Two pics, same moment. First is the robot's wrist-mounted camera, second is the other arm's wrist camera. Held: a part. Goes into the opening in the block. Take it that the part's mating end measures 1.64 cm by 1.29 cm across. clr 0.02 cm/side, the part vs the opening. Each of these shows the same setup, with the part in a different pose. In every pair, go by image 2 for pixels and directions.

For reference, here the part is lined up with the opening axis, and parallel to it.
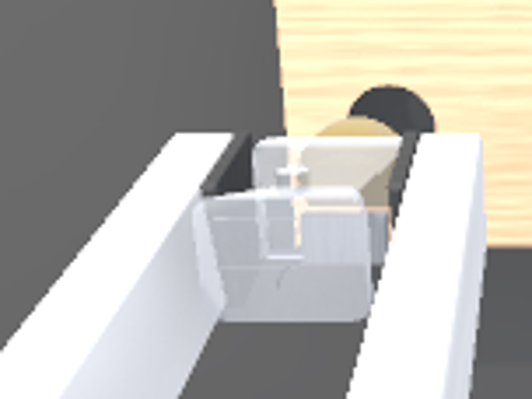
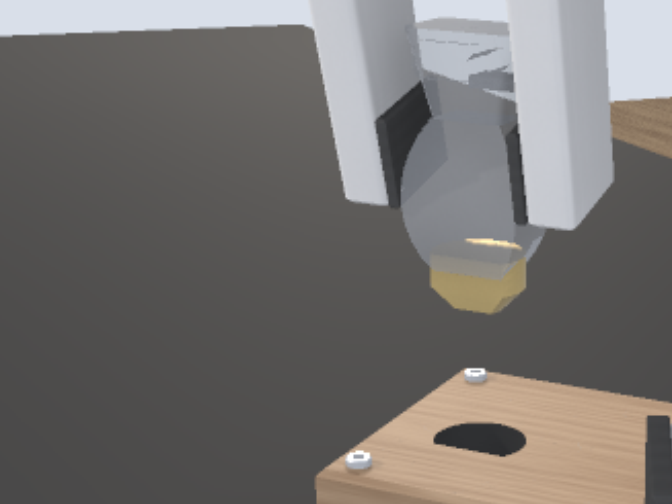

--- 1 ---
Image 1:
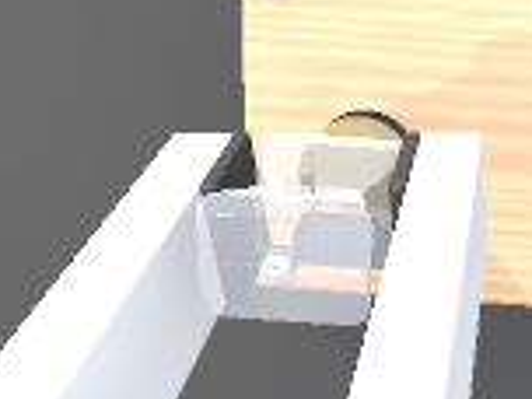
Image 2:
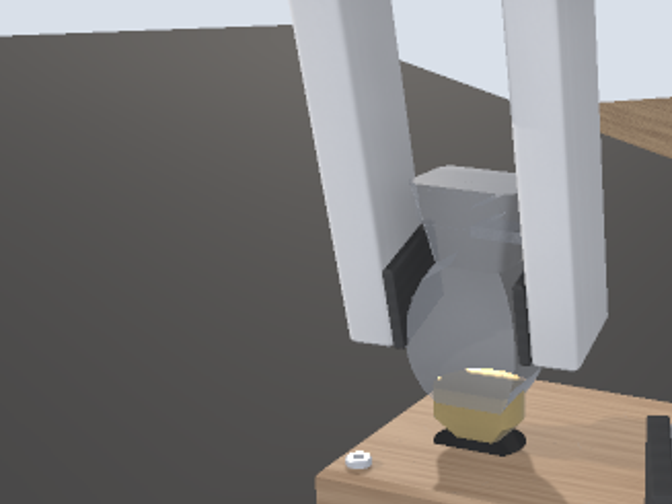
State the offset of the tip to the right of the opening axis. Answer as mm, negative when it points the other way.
0.0
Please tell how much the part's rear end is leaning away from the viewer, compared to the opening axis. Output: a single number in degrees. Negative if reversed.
0
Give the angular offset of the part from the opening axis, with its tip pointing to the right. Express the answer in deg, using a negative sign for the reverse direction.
0
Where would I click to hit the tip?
(479,435)
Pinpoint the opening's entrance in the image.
(480,440)
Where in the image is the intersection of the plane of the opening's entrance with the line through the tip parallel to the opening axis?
(479,439)
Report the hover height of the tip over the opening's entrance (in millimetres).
0.9 mm

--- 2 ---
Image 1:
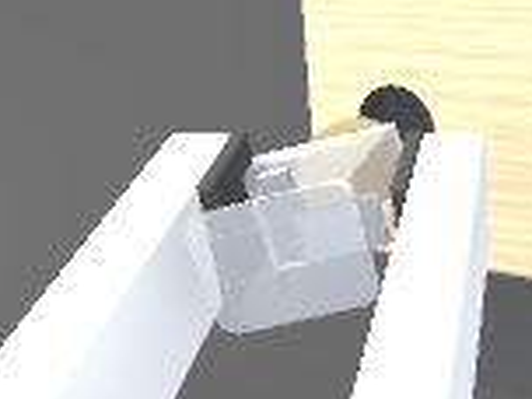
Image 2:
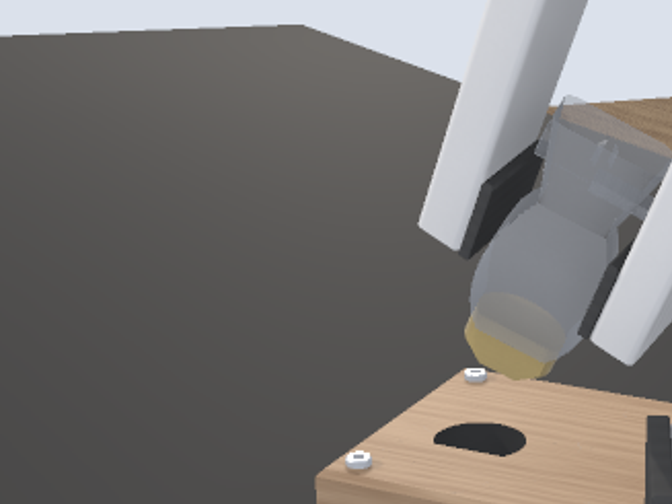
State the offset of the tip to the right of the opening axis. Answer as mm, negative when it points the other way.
3.6
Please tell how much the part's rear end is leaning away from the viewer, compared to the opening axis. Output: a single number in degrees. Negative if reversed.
-12
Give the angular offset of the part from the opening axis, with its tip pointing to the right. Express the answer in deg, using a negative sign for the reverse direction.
-23
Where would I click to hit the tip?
(499,365)
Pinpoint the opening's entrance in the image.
(480,440)
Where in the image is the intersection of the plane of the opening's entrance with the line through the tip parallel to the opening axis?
(499,447)
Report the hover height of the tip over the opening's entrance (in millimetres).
15.6 mm
